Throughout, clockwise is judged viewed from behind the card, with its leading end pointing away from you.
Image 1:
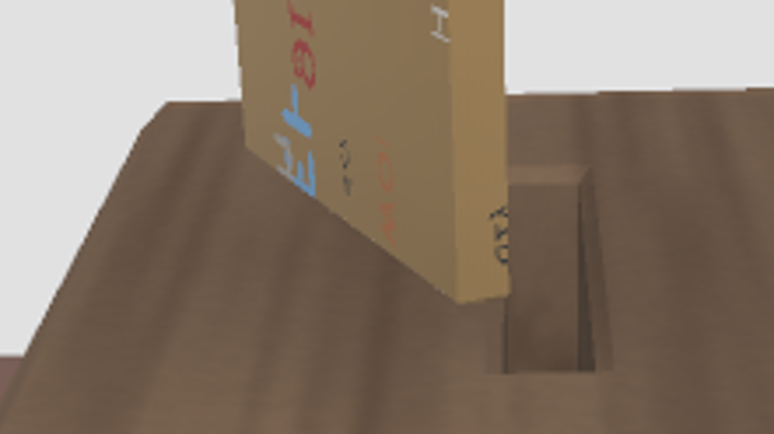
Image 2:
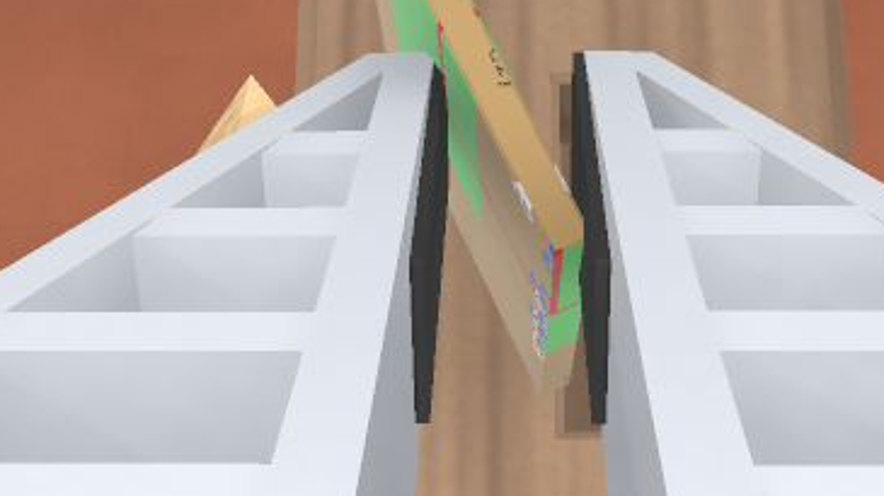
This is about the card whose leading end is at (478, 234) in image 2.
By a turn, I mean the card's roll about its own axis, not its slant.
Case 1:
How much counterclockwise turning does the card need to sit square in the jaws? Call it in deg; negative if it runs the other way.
-25
